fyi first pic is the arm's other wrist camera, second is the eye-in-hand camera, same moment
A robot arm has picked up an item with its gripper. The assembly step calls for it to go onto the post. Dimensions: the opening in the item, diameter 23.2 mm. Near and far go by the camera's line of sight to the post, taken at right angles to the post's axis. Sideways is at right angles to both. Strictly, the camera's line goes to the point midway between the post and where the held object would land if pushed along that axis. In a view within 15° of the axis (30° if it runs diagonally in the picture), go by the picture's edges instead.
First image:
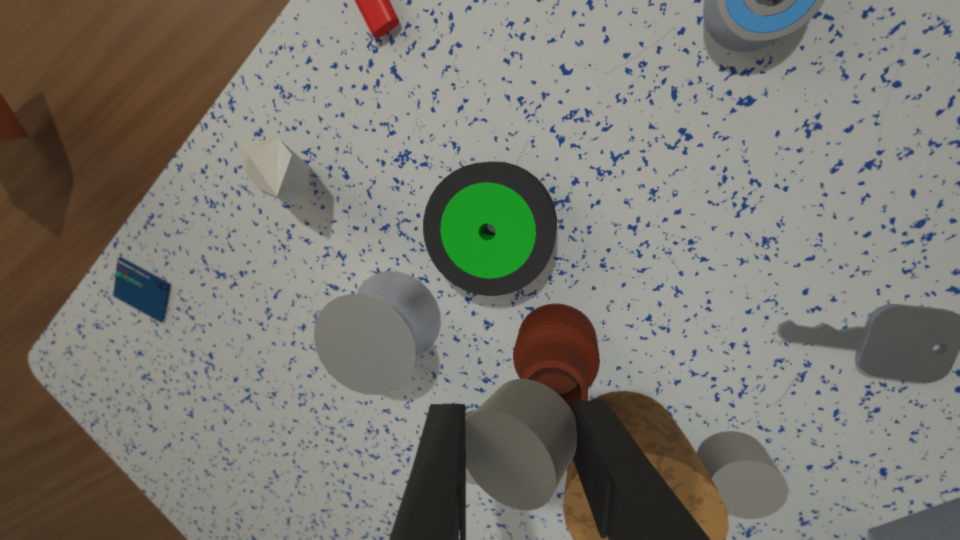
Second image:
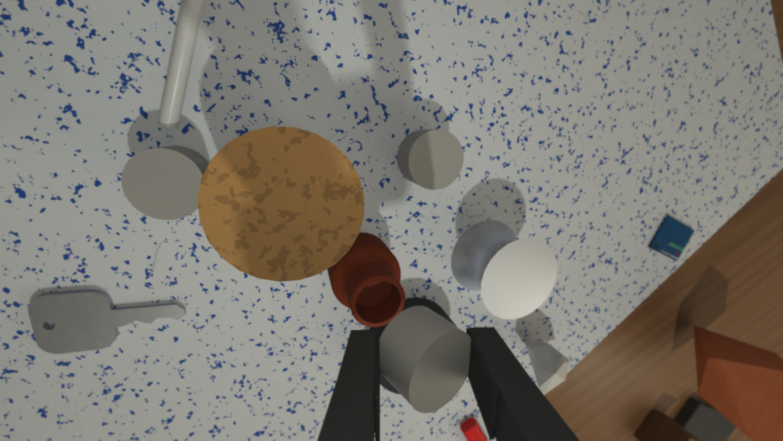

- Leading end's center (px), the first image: [533, 422]
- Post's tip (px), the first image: [553, 392]
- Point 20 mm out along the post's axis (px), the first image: [550, 431]
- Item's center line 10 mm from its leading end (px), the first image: [517, 443]
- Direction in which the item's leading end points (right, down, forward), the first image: [0.52, -0.23, 0.82]
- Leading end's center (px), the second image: [408, 341]
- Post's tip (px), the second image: [378, 302]
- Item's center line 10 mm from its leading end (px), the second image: [427, 358]
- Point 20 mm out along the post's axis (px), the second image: [393, 331]
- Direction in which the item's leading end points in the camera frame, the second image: [-0.57, -0.23, 0.79]
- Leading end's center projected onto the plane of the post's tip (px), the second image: [390, 308]
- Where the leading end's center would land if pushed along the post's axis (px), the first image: [538, 381]

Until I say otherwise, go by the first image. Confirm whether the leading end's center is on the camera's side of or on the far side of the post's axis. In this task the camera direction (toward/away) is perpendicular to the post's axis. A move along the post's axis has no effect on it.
Camera's side

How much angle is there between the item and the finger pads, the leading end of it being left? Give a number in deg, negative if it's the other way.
-33

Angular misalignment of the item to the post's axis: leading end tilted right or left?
Right

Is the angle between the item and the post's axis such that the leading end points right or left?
Right

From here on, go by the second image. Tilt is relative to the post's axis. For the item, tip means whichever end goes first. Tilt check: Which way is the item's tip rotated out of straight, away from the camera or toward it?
The tip is rotated 8° toward the camera.

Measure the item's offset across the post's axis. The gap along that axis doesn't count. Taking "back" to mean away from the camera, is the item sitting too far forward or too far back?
too far back

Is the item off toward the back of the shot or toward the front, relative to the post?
Toward the back
